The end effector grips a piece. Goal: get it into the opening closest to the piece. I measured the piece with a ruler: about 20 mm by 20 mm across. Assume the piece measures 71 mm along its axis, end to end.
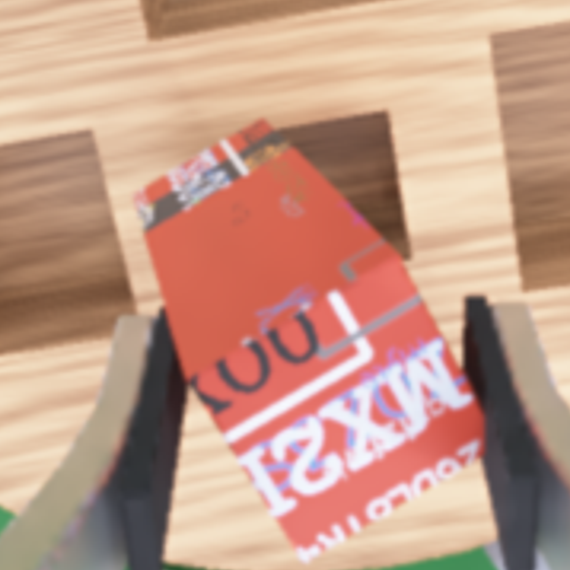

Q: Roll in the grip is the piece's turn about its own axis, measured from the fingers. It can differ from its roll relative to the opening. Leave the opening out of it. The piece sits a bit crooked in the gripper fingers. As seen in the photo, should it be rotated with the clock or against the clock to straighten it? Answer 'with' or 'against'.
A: with
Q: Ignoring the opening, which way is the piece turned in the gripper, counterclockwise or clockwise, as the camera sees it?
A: It's turned counterclockwise in the gripper.
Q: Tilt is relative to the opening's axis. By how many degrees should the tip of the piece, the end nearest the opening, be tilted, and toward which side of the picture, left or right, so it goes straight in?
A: 11° to the right
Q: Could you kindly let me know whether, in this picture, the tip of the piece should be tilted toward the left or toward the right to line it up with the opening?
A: The tip should be tilted toward the right.
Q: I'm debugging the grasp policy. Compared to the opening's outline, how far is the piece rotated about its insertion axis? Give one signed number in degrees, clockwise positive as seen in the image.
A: -18°
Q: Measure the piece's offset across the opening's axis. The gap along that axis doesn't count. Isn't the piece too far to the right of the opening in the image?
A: No
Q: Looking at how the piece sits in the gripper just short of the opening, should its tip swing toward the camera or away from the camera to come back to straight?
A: Its tip should swing 7° toward the camera.
